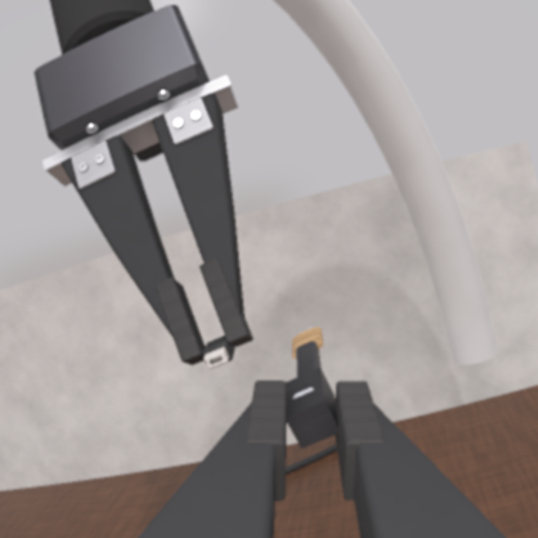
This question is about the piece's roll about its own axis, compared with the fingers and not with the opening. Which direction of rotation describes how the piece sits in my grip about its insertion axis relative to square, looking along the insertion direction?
Counterclockwise

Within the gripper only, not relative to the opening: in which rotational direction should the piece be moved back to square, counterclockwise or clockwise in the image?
Clockwise

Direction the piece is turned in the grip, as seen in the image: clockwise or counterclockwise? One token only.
counterclockwise

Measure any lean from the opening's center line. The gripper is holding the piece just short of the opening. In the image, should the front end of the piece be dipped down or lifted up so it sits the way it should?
down

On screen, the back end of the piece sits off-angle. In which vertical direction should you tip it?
Up

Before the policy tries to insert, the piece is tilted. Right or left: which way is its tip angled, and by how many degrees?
Right, 2.5 degrees

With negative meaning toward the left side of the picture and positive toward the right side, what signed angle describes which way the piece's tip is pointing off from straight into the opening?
+2.5°

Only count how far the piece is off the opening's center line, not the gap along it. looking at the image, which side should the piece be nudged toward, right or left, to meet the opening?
left

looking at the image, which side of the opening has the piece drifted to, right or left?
right

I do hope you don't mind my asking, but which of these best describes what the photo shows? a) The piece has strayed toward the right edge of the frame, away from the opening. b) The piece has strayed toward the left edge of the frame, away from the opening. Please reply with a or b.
a

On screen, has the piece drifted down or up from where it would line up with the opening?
Up

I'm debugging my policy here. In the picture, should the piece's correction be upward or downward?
Downward
